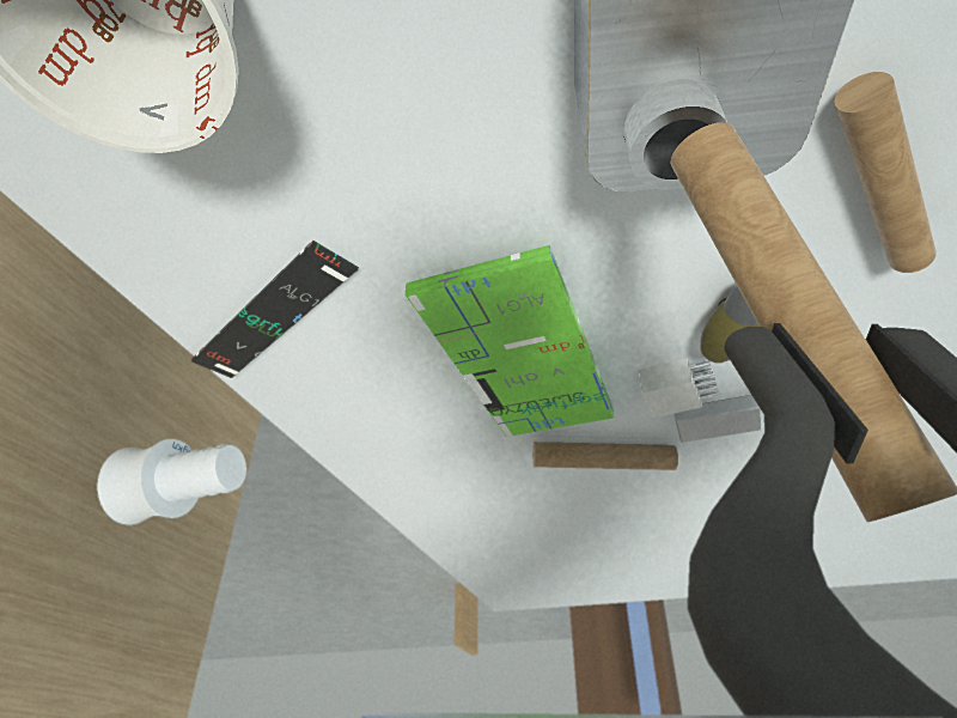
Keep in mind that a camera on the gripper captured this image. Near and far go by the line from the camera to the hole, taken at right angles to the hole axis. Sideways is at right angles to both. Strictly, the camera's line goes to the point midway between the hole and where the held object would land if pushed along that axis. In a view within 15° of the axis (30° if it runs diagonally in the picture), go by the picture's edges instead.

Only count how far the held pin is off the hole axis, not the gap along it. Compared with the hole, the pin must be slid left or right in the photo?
Left
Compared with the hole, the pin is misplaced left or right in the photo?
Right
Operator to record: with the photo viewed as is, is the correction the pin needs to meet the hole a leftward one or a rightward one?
Leftward
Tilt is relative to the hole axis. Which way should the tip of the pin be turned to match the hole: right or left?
Right
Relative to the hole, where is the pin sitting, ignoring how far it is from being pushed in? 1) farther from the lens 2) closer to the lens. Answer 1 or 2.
2
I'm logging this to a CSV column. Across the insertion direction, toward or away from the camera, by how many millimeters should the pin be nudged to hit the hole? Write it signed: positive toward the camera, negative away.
-3.3
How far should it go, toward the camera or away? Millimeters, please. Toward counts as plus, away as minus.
-3.3 mm
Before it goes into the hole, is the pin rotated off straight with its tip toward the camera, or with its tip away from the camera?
It's rotated with its tip toward the camera.
